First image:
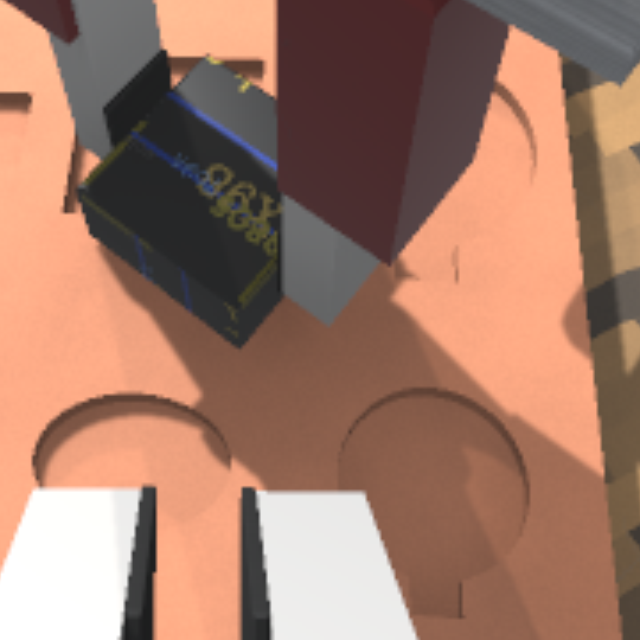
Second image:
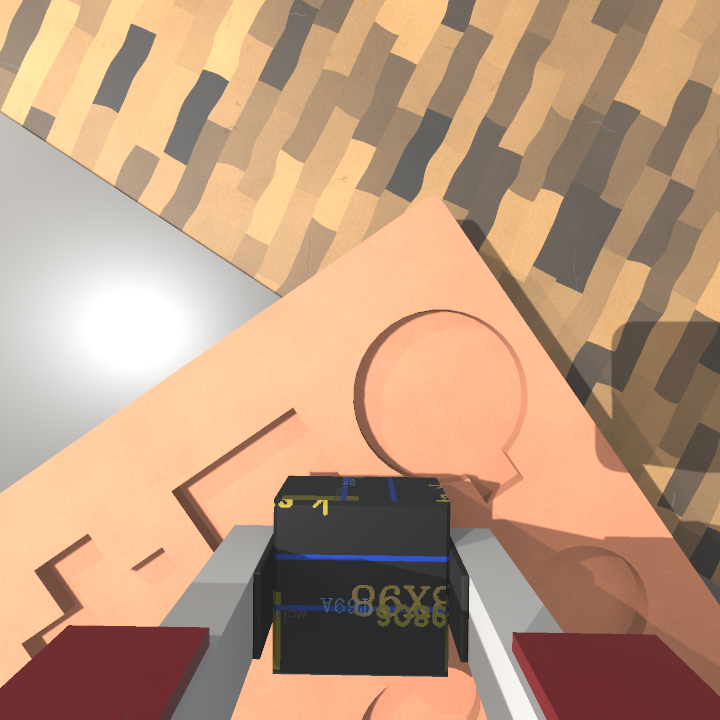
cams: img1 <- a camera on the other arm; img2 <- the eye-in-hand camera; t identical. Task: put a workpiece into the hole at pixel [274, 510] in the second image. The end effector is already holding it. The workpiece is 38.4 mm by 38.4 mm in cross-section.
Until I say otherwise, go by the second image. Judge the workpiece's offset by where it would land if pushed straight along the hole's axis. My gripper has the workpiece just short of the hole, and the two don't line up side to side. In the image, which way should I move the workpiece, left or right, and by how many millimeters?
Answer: Left, 24.8 mm
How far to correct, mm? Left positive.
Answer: 24.8 mm
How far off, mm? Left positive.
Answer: -24.8 mm
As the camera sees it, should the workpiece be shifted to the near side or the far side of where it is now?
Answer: the near side
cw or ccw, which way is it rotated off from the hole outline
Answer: cw
